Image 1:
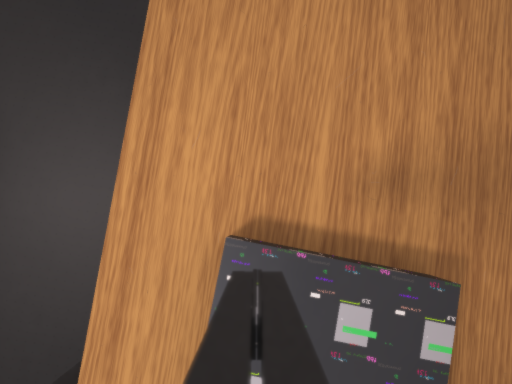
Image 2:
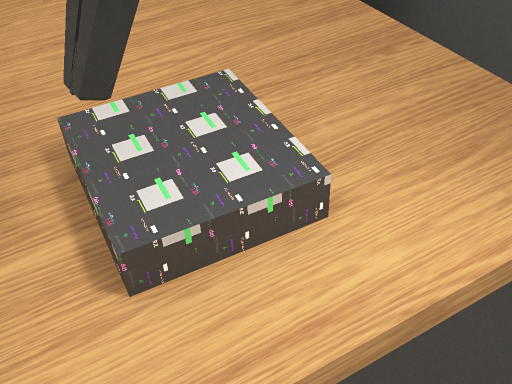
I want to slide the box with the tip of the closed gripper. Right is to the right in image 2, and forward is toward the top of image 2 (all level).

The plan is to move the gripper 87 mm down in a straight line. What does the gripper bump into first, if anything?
The box
